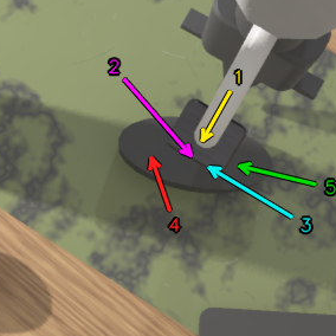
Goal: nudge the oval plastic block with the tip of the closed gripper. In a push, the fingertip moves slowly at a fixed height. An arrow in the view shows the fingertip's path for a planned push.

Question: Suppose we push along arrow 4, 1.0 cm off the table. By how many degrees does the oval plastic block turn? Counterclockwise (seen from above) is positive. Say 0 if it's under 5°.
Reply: -21
